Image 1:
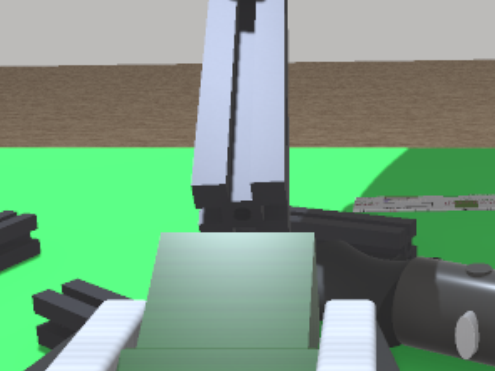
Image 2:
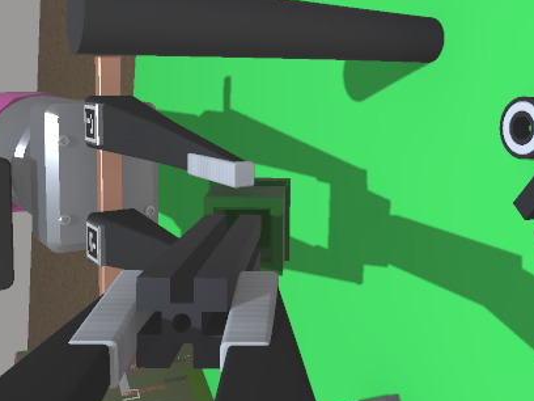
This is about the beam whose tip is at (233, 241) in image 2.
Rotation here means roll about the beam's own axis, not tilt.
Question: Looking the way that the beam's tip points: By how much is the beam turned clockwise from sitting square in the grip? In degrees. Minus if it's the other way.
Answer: 0

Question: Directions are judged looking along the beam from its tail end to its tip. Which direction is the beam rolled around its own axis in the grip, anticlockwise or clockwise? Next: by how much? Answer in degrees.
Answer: 0°

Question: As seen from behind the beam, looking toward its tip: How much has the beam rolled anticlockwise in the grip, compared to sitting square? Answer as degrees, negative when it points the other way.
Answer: 0
